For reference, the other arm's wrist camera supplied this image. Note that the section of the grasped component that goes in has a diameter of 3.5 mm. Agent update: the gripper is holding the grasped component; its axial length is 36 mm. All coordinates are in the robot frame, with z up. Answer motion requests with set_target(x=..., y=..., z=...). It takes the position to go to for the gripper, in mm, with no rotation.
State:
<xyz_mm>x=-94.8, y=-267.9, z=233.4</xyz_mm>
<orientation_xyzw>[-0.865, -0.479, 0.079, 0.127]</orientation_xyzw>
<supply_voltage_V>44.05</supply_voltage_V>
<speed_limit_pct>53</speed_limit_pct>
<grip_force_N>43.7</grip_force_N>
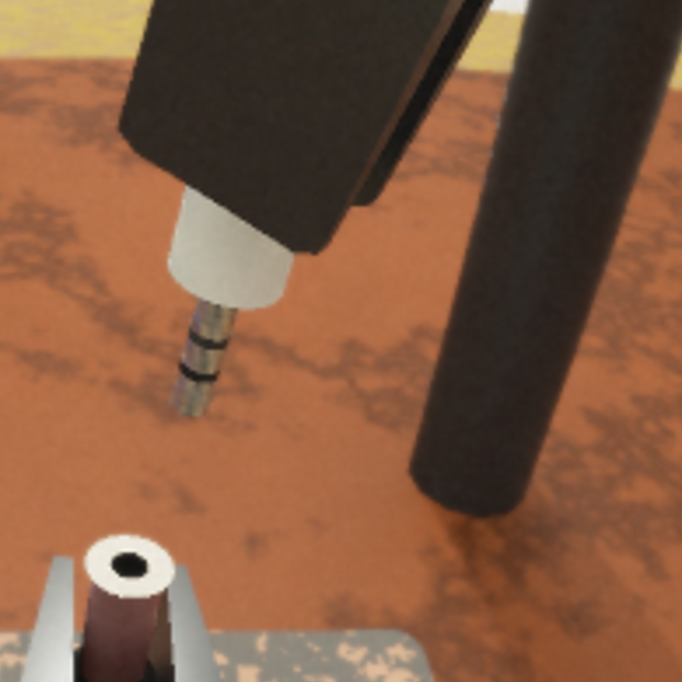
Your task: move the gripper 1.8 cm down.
set_target(x=-94.8, y=-267.9, z=215.4)
